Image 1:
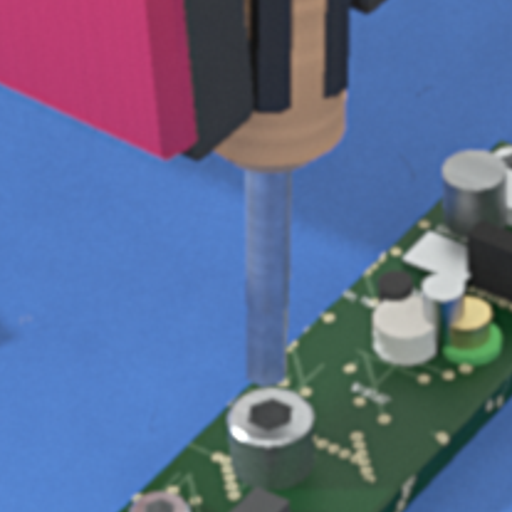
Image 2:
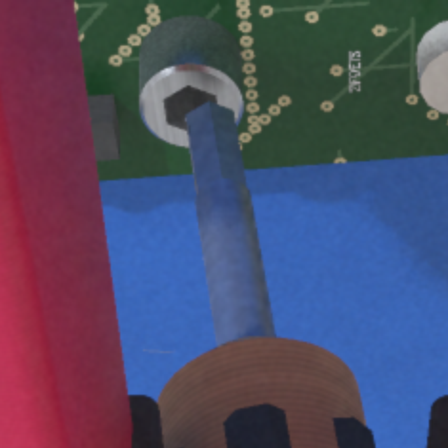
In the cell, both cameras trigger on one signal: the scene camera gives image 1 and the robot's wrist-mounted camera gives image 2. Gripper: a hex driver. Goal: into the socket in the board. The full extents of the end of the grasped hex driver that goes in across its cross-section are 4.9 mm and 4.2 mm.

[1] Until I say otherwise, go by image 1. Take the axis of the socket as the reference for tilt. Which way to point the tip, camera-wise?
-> Away from the camera.

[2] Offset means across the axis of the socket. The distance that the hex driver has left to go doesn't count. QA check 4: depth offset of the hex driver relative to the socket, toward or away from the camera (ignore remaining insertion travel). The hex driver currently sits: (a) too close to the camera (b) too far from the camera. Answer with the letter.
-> b

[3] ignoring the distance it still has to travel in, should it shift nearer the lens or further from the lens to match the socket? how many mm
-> nearer the lens, 2.4 mm

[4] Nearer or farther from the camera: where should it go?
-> nearer

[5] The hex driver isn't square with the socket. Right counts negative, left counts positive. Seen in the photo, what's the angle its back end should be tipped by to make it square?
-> 3°
